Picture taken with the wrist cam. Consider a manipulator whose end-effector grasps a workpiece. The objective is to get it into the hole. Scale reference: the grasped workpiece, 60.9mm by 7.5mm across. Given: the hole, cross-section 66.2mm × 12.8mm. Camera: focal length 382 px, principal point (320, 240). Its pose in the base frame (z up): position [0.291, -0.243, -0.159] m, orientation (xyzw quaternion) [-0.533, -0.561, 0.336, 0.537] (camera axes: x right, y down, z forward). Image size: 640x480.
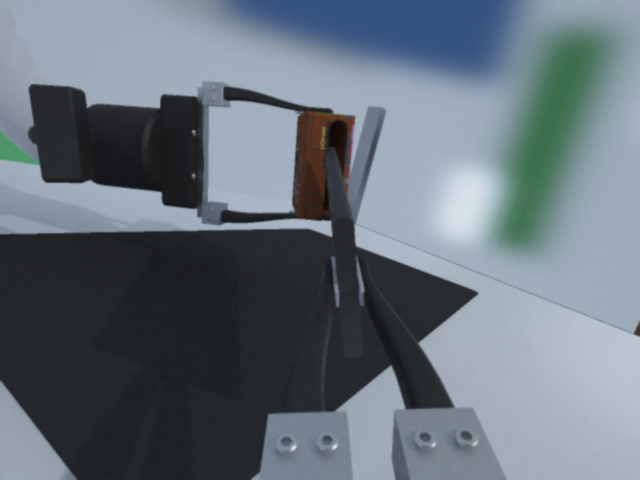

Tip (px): (333, 190)
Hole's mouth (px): (335, 168)
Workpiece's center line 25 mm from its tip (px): (334, 201)
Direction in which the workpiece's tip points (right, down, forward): [-0.01, -0.40, 0.92]
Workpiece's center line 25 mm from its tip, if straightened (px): (340, 195)
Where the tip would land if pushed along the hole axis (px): (331, 189)
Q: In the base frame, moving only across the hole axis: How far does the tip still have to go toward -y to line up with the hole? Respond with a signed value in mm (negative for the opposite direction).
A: 1.4
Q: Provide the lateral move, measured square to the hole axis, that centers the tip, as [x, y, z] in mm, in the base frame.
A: [0.3, -1.4, 14.8]
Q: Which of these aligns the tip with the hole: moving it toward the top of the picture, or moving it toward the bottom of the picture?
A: Up
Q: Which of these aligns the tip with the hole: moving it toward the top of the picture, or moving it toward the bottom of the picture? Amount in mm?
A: Up, 14.7 mm
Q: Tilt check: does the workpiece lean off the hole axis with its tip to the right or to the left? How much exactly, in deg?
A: Right, 7°
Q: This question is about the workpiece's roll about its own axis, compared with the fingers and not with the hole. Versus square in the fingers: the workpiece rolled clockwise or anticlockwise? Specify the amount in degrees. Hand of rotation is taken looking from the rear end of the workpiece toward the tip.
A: Anticlockwise, 3°
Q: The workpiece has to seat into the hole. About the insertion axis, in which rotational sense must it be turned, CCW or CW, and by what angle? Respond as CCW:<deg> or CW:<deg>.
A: CW:11
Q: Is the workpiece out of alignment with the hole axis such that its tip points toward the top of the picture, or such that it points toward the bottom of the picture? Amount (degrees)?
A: Up, 8°
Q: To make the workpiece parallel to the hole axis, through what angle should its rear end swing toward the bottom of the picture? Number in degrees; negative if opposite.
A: -8
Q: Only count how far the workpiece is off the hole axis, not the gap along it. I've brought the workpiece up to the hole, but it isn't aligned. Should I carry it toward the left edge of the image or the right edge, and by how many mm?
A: The right edge, 2.3 mm
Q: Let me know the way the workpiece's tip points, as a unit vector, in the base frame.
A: [-0.98, 0.09, 0.19]
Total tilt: 11°
